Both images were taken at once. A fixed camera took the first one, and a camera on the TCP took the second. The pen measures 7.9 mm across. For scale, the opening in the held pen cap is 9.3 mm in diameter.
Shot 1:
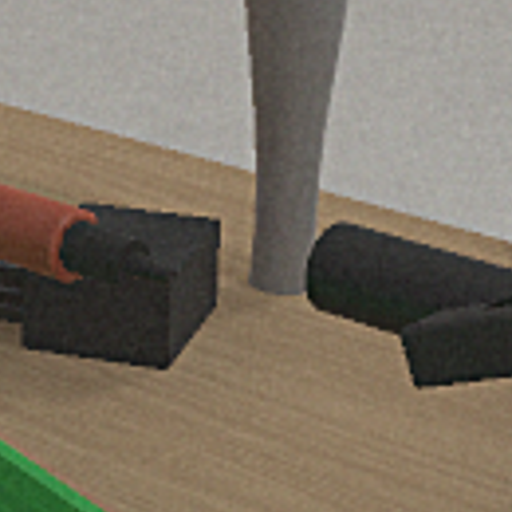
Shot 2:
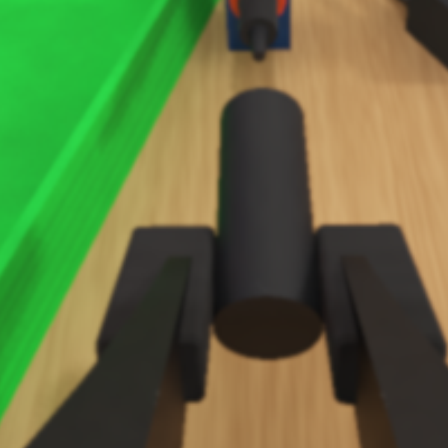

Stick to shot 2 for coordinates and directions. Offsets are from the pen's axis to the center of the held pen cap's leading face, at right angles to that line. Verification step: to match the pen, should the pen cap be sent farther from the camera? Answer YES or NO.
YES

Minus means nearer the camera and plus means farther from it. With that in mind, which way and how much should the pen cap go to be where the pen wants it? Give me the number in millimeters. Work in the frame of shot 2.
+8.6 mm

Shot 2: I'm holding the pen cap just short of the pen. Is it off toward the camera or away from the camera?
It's off toward the camera.
